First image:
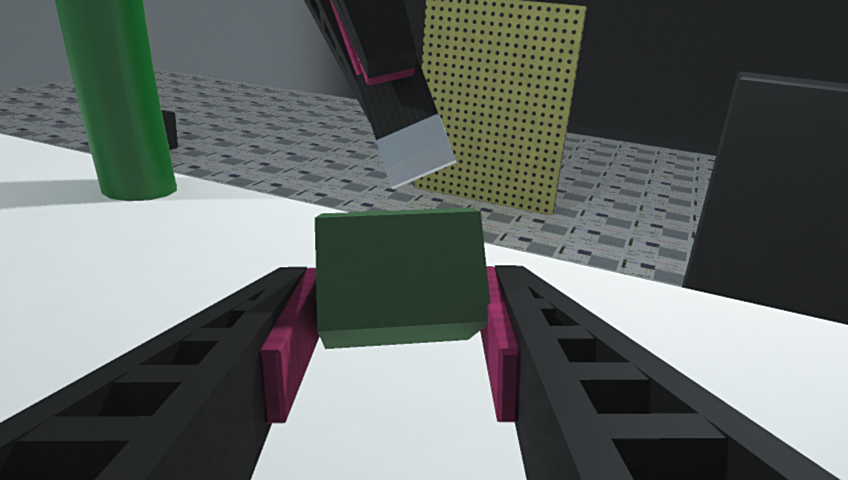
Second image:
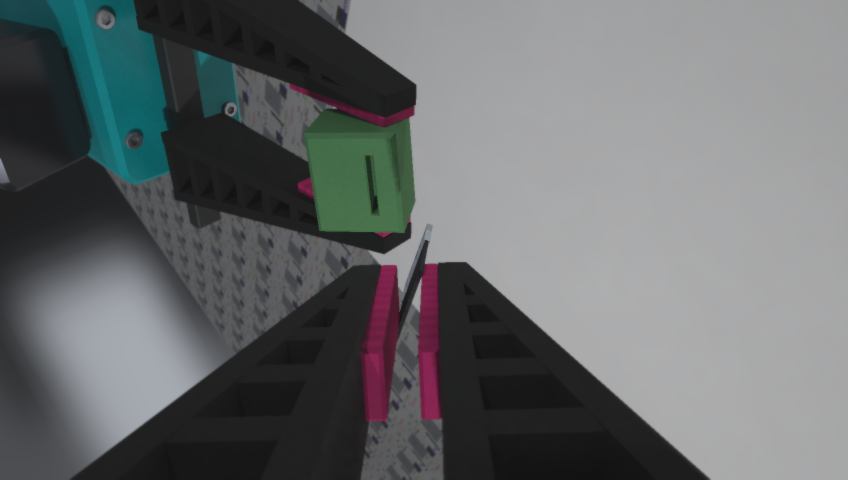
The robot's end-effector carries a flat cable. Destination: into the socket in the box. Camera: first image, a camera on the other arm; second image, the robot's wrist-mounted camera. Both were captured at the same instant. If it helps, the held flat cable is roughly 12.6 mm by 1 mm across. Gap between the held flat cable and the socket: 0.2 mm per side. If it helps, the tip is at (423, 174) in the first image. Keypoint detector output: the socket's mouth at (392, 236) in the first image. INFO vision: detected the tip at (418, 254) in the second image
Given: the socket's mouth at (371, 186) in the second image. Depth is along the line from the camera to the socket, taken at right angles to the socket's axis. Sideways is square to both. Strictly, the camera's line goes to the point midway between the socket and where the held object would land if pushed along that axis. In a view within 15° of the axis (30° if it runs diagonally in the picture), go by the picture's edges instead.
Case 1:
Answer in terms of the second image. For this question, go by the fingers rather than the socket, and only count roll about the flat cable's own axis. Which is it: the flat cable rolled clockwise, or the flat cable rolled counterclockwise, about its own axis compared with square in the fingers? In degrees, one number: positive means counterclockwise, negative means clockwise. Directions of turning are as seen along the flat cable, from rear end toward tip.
-21.5
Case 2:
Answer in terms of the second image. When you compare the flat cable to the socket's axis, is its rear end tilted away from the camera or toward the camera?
toward
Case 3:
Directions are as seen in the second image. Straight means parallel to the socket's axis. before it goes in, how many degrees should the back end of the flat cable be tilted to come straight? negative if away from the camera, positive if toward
-13.8°
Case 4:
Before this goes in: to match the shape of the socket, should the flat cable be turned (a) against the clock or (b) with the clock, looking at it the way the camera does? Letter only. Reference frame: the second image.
a
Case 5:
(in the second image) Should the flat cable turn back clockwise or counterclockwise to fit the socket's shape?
counterclockwise
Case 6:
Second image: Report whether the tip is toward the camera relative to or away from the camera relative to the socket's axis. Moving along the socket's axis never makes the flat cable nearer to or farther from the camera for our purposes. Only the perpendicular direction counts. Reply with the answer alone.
away
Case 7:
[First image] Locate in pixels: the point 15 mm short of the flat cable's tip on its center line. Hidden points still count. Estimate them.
(399, 106)
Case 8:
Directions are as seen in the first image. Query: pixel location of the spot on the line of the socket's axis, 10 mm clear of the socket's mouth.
(388, 176)
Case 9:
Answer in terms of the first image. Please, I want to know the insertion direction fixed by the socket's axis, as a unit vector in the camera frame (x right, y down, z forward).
[0.08, 0.96, -0.28]
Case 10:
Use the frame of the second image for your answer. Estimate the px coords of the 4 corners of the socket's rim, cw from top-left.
(364, 156), (372, 156), (378, 214), (371, 214)
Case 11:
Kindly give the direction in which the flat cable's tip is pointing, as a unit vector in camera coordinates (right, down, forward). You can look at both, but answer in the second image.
[0.06, -0.30, 0.95]
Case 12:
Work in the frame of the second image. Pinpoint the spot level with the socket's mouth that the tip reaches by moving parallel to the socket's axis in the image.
(429, 217)
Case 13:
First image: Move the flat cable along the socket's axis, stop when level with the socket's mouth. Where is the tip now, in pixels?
(430, 253)
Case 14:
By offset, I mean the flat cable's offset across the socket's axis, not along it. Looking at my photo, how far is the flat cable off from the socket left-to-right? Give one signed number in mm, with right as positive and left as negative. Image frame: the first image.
+6 mm
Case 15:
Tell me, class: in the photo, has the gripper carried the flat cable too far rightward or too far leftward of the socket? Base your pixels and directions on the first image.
It has carried it too far rightward.
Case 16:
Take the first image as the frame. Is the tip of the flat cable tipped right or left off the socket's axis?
right
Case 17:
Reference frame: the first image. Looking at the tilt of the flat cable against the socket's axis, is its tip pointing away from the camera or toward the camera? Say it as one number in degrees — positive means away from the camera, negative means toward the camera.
-4.3
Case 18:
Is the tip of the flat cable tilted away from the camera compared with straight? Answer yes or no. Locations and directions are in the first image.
no
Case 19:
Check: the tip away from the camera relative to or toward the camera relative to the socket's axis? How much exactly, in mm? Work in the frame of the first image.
12 mm away
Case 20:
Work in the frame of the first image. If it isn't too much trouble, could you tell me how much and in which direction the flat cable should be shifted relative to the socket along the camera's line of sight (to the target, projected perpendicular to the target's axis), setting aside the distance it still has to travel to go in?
12 mm toward the camera
